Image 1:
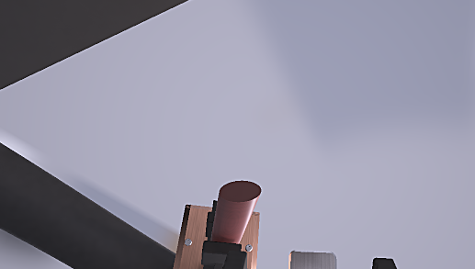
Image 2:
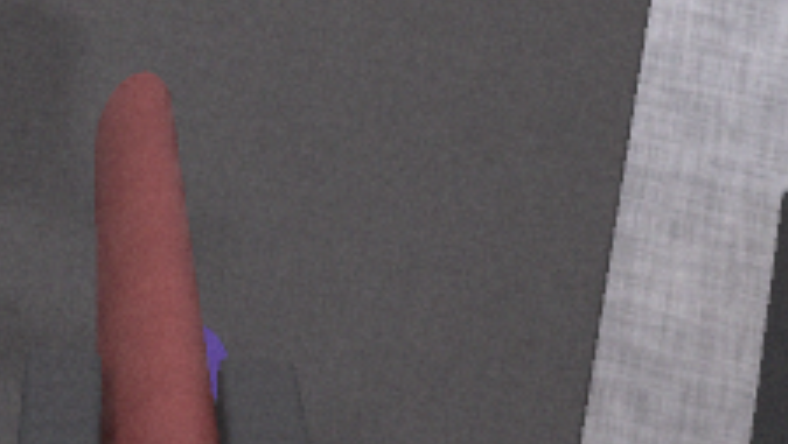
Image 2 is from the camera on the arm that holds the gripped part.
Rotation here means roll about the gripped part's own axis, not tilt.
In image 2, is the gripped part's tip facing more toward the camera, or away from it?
away

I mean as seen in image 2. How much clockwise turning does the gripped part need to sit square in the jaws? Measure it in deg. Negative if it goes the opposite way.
-12
